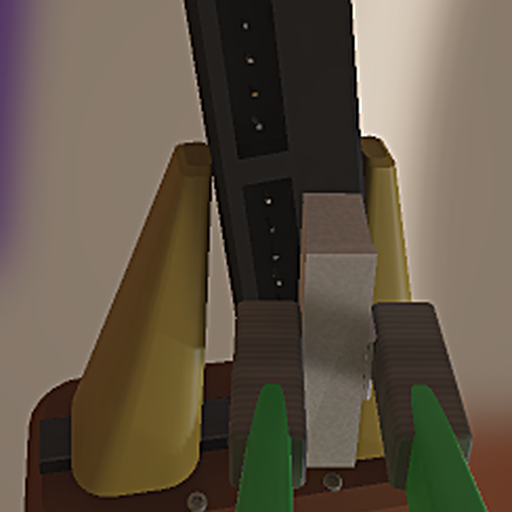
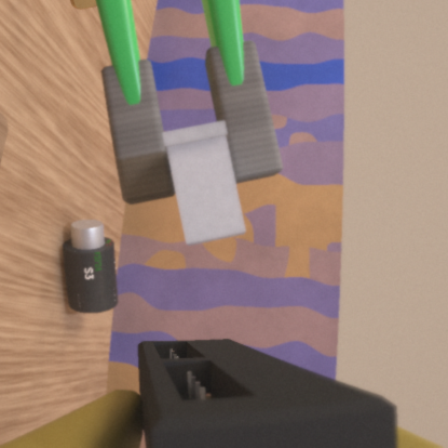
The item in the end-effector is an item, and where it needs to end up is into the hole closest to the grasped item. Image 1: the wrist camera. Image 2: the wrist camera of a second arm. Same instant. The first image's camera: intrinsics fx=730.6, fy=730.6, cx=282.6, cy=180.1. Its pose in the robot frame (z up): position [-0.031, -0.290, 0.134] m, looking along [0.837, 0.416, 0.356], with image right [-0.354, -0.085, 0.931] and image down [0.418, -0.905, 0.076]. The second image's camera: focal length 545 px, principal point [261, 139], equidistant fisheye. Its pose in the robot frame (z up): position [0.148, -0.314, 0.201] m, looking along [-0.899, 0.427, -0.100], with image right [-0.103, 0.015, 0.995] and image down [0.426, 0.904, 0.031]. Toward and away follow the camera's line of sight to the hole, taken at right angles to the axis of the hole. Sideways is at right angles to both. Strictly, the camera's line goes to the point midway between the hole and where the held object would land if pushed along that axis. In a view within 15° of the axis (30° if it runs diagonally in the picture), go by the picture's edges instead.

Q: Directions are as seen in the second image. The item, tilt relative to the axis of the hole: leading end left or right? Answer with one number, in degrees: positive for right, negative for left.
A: 11
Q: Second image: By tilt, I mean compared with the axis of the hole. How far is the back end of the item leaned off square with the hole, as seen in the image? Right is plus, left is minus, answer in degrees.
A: -11°
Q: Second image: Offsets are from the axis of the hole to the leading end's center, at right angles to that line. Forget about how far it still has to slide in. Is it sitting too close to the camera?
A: No
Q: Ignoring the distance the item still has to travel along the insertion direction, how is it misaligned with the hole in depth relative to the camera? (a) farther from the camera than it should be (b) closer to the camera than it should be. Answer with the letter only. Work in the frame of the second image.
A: a
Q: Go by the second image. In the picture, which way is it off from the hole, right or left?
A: right
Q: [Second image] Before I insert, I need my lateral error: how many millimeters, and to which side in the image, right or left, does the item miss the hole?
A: 3 mm, right
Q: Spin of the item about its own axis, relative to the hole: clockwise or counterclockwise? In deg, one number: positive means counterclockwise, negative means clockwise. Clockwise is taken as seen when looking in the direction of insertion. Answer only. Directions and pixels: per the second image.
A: -7
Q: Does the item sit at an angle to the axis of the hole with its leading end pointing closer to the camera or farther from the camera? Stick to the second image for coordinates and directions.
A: farther
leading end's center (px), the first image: [325, 297]
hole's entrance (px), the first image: [279, 274]
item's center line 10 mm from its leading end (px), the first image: [329, 340]
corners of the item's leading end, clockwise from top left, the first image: [303, 192], [361, 192], [344, 385], [295, 385]
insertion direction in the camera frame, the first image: [-0.20, -0.40, 0.89]
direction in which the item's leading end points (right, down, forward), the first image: [-0.01, -0.51, 0.86]
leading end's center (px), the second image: [211, 238]
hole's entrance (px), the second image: [199, 375]
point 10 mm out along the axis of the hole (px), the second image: [196, 313]
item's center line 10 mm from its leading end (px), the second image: [199, 182]
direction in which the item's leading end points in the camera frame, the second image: [0.21, 0.97, -0.14]
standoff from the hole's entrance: 23 mm
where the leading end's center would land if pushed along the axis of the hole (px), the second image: [215, 367]
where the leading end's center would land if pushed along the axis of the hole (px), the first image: [294, 231]
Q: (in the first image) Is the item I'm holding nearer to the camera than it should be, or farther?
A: It's nearer than it should be.
